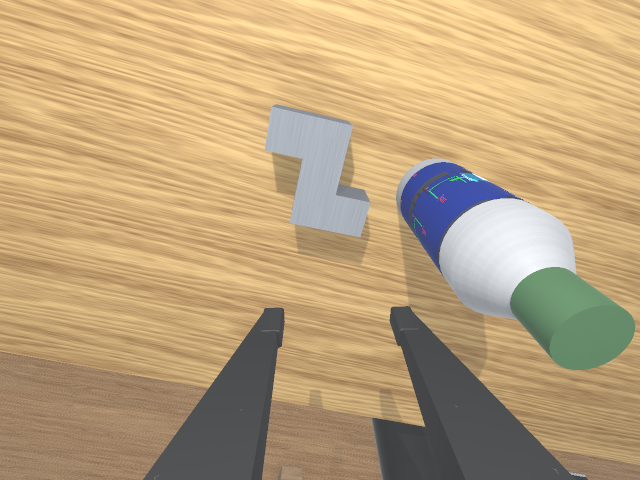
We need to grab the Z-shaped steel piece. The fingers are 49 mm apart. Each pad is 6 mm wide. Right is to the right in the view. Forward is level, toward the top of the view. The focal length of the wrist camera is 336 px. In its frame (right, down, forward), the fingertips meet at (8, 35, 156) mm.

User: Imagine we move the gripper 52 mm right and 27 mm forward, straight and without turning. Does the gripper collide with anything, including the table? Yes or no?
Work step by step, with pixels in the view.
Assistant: Path of the gripper's tip: (337, 314) to (459, 261)
Height above the table: 131 mm to 131 mm
After 31 mm, a finger hits the bottle at (551, 341).
Answer: Yes
